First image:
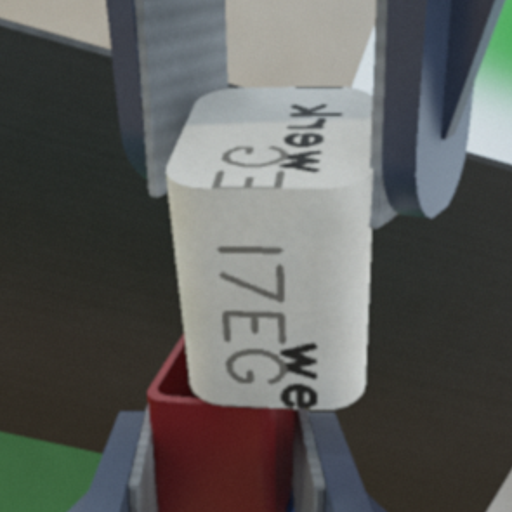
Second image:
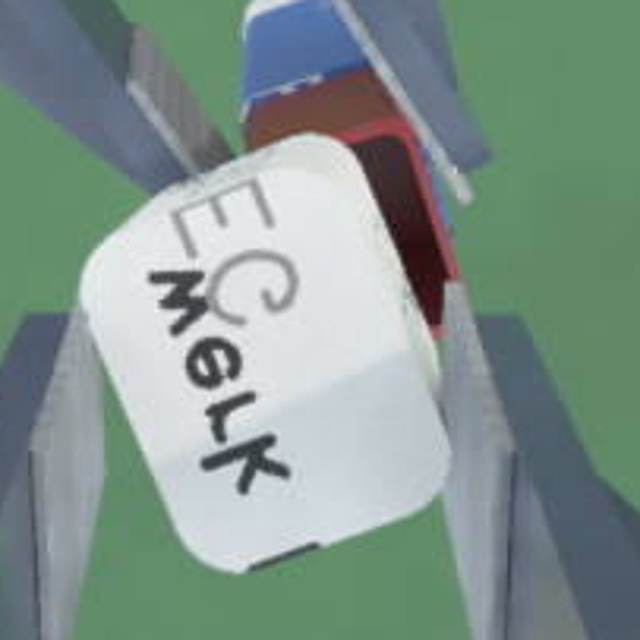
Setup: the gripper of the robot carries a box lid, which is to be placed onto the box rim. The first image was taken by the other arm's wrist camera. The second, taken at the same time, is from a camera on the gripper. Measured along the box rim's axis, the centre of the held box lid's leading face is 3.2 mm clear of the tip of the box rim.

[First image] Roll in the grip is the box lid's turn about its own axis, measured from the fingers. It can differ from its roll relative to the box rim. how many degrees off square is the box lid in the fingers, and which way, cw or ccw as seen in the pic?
23° ccw
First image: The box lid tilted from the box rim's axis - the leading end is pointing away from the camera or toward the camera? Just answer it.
away
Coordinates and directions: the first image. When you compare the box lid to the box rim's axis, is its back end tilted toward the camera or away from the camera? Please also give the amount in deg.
toward, 11°
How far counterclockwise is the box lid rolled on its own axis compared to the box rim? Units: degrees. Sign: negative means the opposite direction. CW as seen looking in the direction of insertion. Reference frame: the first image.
4
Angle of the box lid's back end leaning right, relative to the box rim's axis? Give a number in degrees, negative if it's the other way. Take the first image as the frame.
-1
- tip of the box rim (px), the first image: x=226, y=363
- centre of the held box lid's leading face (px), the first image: x=282, y=340
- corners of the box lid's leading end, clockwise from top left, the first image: x=217, y=281, x=366, y=285, x=364, y=413, x=184, y=405
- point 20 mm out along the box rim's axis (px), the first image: x=220, y=216
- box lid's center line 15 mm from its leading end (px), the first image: x=279, y=238
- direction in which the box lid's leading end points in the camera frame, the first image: [0.07, 0.81, 0.59]
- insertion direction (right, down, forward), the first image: [0.04, 0.91, 0.42]
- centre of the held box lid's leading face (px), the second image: x=289, y=297
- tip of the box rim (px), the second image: x=358, y=248
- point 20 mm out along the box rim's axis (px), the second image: x=372, y=333
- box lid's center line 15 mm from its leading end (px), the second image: x=277, y=333
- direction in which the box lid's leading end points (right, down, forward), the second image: [0.12, -0.11, 0.99]
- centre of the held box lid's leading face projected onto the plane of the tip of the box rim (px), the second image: x=288, y=285
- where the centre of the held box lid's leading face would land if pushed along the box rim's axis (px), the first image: x=282, y=362
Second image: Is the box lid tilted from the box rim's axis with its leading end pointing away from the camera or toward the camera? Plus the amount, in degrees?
away, 11°
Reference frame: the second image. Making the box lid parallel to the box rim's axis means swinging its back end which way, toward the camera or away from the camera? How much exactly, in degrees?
away, 11°
